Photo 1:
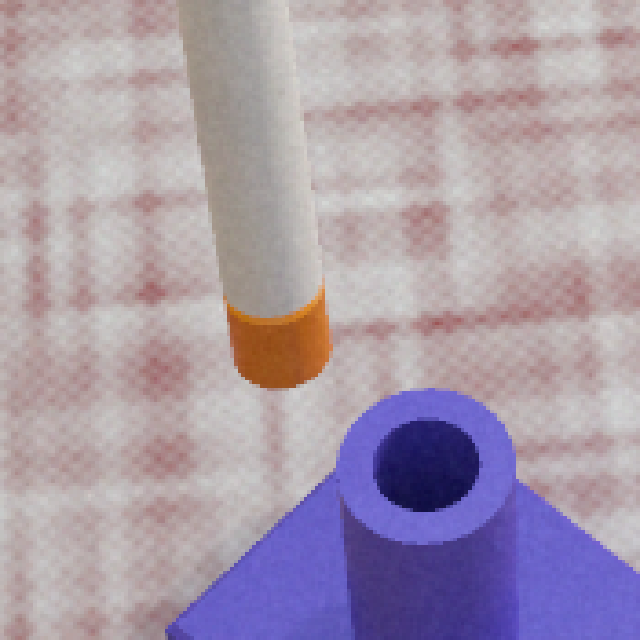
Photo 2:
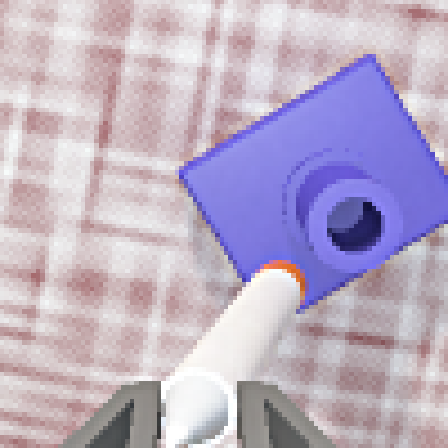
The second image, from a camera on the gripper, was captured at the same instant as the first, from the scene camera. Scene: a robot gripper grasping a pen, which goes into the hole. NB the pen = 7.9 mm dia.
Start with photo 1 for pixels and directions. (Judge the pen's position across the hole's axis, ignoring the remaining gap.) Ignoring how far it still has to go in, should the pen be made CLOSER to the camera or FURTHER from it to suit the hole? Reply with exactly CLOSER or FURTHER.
CLOSER
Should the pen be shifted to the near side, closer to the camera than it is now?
Yes
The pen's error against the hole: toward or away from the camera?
Away
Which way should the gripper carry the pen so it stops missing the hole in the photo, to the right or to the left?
It should carry it to the right.
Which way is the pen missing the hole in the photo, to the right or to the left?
It's missing it to the left.
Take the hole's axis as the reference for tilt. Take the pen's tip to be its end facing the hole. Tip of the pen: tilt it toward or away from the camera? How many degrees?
Away, 8°
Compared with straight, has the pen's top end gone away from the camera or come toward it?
Away
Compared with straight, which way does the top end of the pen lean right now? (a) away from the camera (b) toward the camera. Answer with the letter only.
a
